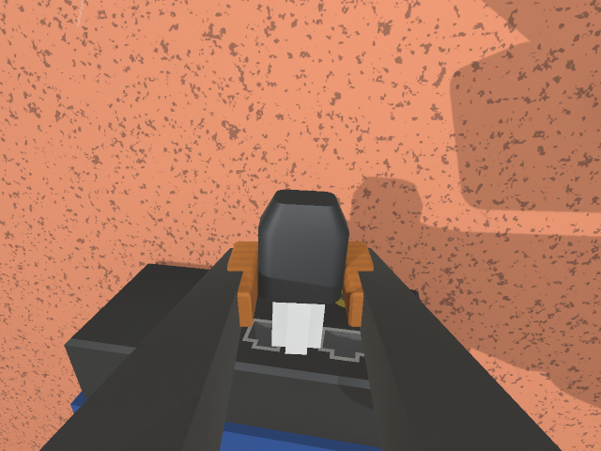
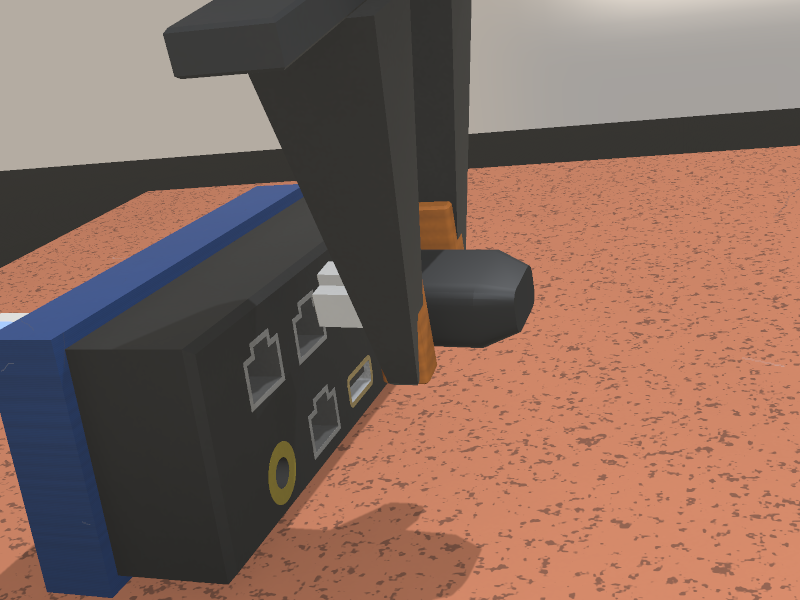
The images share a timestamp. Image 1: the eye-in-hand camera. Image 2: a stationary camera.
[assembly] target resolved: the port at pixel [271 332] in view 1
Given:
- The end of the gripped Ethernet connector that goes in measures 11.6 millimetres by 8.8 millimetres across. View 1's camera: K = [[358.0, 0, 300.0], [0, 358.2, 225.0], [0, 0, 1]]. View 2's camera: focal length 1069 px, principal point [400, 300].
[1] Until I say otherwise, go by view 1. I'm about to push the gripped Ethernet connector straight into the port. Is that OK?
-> No. Swing the gripped Ethernet connector's back end 3 deg to the left, pivoting on its tip. Roll it 10 deg clockwise, as seen from its back end. Shift the gripped Ethernet connector 6.5 mm to the left and 12.1 mm away from the viewer. Then slide it straight in.
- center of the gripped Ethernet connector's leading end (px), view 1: [296, 337]
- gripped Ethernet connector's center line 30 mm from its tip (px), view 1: [303, 228]
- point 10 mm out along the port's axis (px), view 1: [270, 304]
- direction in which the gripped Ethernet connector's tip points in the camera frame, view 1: [-0.06, 0.90, 0.44]
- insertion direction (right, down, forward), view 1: [0.00, 0.90, 0.44]
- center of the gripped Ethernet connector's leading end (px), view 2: [327, 294]
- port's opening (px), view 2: [310, 329]
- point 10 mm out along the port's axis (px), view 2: [357, 329]
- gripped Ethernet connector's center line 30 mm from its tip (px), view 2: [484, 297]
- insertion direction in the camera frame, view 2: [-0.94, 0.01, 0.33]
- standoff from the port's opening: 8.9 mm
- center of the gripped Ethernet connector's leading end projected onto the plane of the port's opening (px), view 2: [283, 295]
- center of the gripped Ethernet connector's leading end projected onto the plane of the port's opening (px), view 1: [296, 364]
